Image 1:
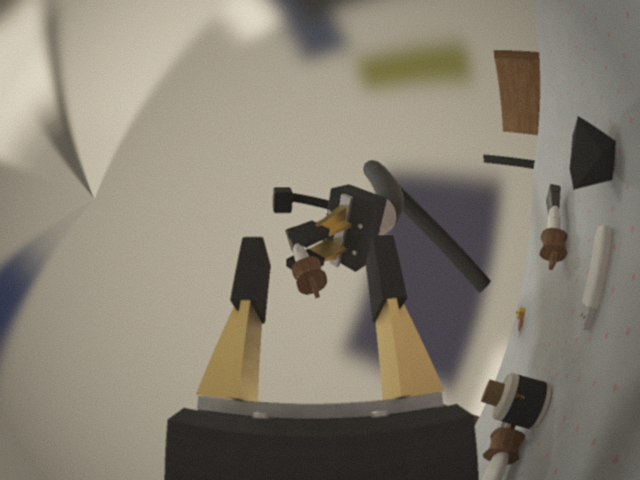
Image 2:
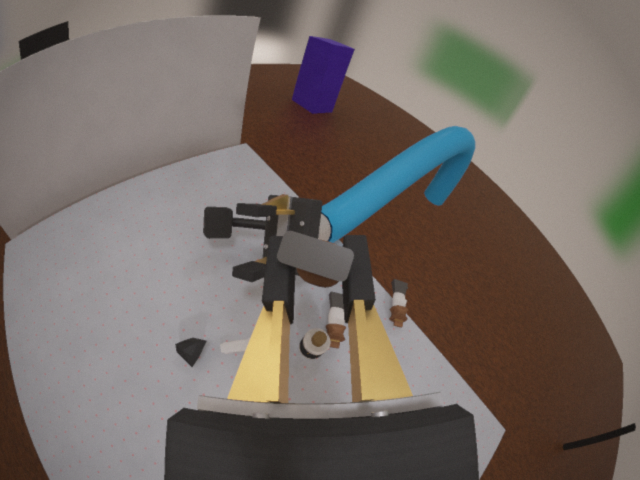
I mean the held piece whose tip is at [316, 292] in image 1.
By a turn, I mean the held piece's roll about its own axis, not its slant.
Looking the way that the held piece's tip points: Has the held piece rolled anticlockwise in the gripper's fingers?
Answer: No
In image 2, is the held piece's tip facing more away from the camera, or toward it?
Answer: Away
